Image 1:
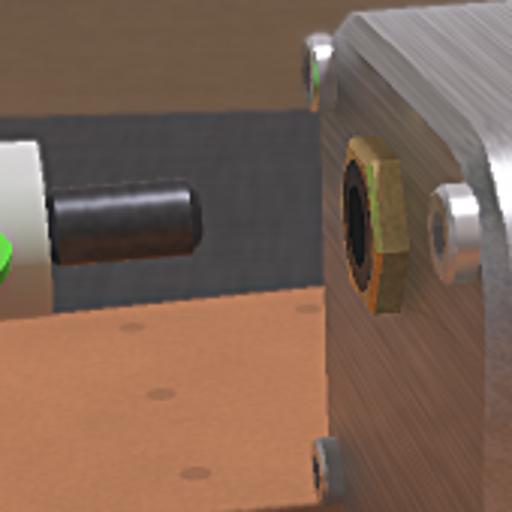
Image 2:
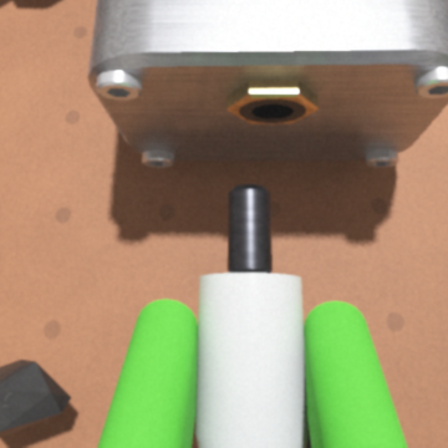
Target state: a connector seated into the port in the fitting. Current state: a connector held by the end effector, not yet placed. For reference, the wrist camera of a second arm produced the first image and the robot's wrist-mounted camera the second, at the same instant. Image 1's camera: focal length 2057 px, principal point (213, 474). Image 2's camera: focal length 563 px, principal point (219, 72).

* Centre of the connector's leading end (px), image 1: (198, 215)
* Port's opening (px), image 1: (357, 226)
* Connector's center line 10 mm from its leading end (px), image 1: (57, 228)
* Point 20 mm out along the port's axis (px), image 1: (73, 251)
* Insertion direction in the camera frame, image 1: [0.99, -0.10, 0.12]
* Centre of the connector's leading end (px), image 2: (249, 187)
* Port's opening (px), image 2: (272, 111)
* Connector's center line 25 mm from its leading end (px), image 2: (251, 412)
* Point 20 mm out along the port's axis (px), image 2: (276, 263)
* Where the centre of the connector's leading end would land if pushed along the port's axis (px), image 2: (248, 109)
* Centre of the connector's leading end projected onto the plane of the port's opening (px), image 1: (347, 202)

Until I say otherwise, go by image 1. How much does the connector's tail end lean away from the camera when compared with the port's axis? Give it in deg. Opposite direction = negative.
0

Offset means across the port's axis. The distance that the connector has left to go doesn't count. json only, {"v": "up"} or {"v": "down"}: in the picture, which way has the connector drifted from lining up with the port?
{"v": "up"}

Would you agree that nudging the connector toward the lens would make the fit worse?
No
